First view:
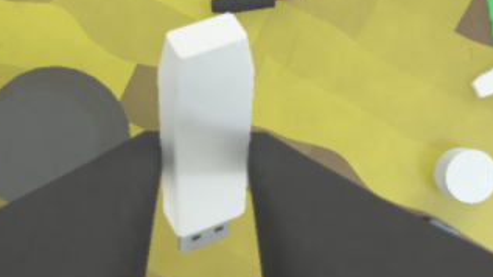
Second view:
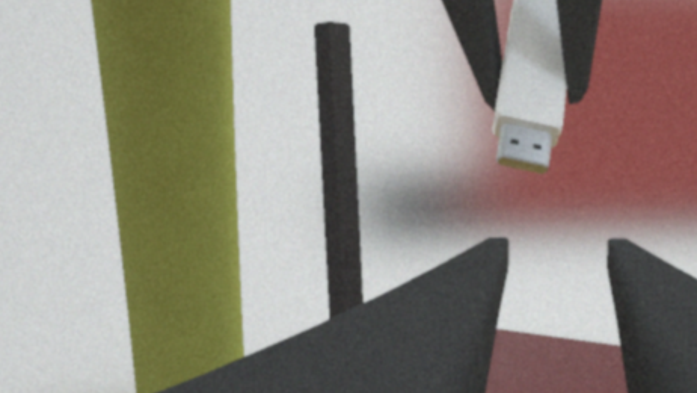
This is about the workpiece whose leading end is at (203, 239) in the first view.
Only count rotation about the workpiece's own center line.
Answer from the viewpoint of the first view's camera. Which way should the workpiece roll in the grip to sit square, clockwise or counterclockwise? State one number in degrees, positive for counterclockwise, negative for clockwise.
-25.5
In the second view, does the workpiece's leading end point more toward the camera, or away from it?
Toward
